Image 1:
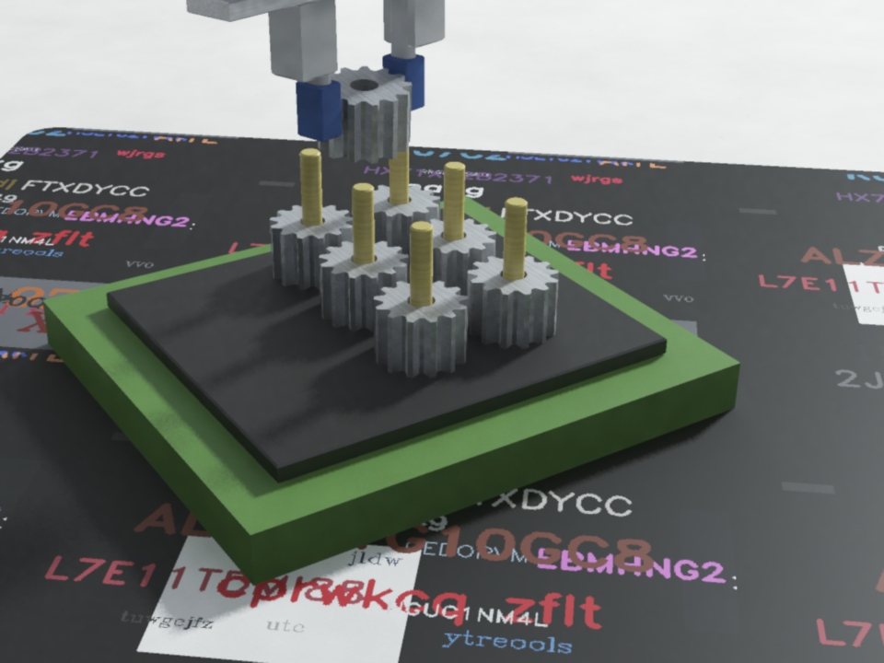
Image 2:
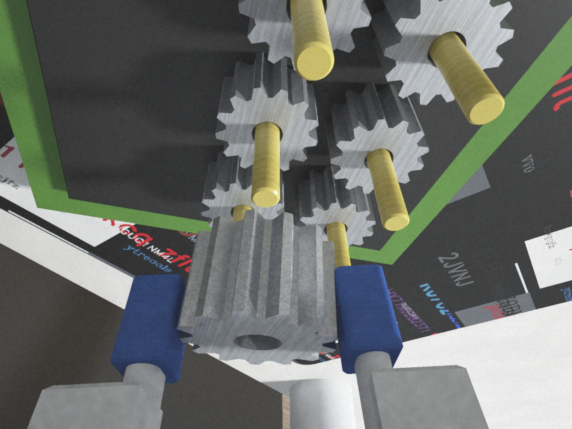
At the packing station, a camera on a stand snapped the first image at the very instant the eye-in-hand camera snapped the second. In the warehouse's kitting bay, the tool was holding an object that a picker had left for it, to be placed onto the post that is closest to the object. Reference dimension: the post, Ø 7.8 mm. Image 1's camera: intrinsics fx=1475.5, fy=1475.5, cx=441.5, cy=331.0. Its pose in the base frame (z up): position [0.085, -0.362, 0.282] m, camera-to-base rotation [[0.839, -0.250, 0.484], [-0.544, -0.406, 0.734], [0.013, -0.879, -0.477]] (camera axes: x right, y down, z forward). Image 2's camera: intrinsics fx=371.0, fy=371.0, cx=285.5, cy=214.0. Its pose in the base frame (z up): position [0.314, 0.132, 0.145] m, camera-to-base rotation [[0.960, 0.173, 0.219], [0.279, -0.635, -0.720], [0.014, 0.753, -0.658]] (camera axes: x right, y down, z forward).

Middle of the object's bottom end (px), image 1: x=363, y=142
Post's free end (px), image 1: x=362, y=186
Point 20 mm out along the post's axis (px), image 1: x=362, y=133
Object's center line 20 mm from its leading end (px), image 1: x=364, y=89
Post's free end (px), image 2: x=265, y=199
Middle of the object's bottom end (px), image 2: x=265, y=251
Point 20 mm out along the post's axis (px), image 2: x=263, y=261
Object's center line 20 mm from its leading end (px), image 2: x=258, y=334
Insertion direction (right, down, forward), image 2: [-0.01, -0.75, 0.66]
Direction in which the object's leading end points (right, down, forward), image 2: [0.04, -0.80, 0.60]
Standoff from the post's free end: 16.9 mm
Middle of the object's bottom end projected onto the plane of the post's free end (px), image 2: x=266, y=200
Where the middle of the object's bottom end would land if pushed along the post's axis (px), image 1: x=364, y=186

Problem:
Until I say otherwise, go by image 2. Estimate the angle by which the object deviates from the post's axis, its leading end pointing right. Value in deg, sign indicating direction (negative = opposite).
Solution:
+2.7

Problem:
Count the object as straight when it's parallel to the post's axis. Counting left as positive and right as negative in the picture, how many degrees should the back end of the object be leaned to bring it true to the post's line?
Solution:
-2.7°

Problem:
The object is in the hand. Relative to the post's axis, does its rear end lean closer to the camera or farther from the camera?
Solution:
Farther

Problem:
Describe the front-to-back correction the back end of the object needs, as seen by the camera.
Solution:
Leaning toward the camera

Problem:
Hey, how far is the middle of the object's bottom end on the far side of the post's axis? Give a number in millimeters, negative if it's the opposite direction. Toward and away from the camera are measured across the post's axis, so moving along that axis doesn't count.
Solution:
+0.4

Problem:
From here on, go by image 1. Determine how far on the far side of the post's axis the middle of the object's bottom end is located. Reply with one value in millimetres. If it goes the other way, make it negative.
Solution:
0.0

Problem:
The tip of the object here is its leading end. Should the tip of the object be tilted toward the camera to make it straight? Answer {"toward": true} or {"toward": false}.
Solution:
{"toward": true}

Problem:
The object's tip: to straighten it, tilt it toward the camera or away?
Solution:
Toward, by 5.1°.
